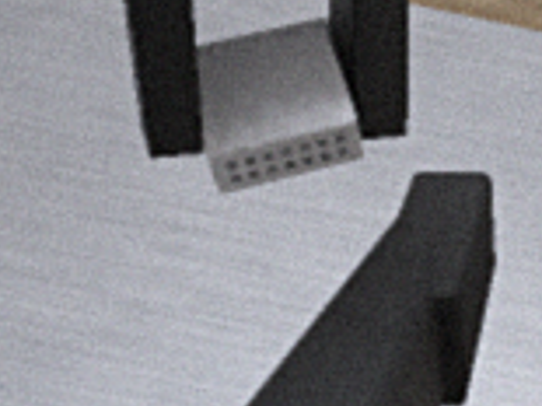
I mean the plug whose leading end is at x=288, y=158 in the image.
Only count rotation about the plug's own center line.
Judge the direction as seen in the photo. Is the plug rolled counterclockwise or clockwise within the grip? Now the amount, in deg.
Counterclockwise, 12°
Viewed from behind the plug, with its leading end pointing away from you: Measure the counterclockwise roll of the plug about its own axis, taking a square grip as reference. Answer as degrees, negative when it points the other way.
-12
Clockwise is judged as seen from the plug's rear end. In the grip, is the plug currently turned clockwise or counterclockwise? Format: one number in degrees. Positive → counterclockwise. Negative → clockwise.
-12
